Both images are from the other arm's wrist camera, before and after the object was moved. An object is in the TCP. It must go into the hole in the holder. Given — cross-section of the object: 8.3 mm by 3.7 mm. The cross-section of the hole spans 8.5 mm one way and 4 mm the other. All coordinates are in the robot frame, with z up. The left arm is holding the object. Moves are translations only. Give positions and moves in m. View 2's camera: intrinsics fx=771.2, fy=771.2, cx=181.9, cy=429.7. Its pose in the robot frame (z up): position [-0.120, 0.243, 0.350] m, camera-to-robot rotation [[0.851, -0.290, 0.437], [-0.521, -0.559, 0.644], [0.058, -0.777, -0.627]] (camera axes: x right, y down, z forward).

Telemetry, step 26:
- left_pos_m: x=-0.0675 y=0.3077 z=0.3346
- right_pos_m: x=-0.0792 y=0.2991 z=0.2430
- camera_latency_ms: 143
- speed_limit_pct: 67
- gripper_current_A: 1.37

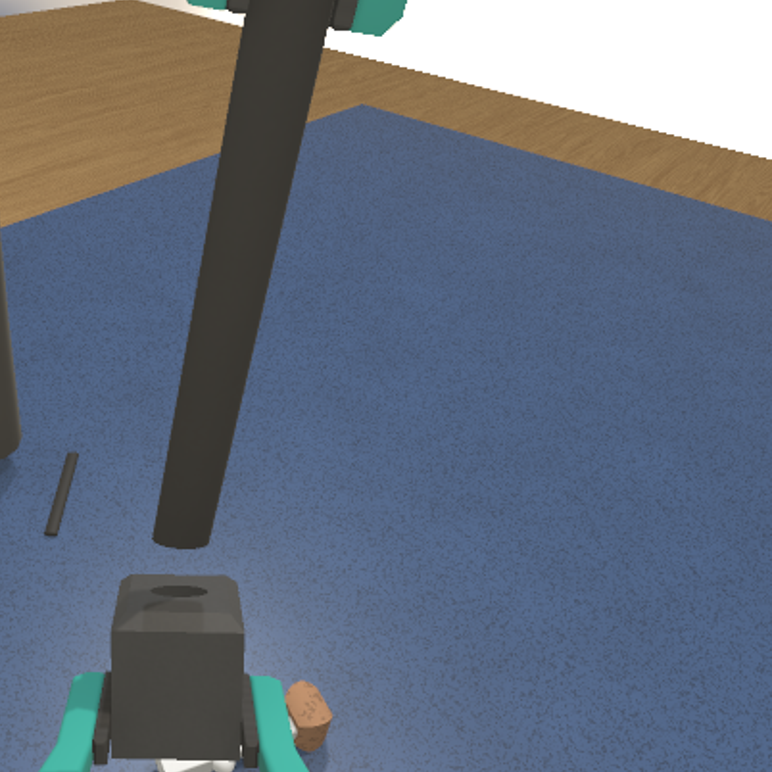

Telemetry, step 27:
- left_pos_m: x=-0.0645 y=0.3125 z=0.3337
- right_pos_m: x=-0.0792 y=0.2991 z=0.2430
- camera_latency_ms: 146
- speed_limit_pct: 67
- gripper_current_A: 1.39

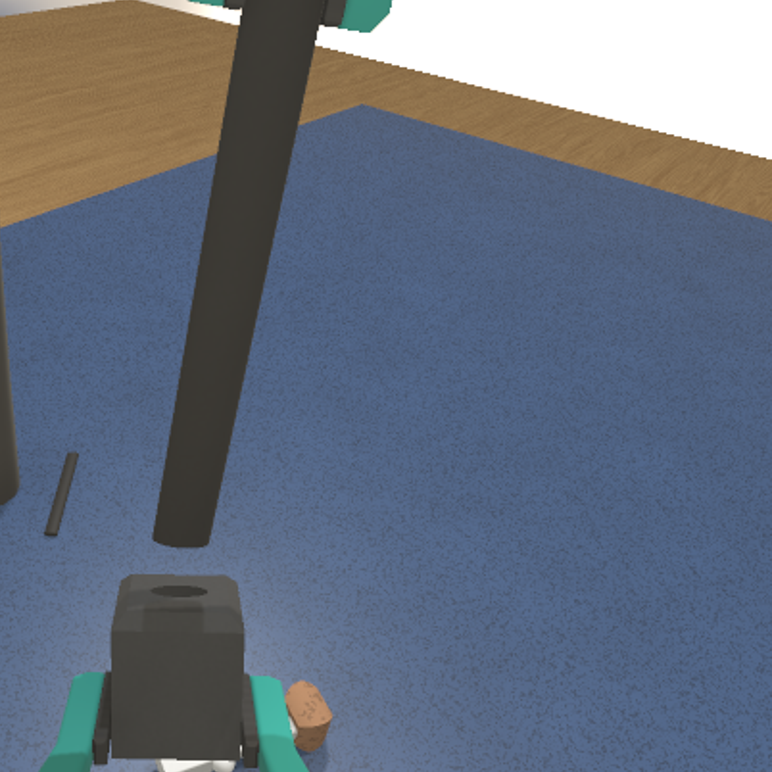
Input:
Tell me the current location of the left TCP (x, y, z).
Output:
x=-0.0645 y=0.3125 z=0.3337
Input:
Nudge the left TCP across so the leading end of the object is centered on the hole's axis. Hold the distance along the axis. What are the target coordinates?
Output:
x=-0.0634 y=0.3143 z=0.3327
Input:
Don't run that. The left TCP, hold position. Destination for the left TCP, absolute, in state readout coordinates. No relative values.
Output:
x=-0.0645 y=0.3125 z=0.3337
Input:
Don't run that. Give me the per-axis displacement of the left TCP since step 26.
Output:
x=0.0030 y=0.0048 z=-0.0009
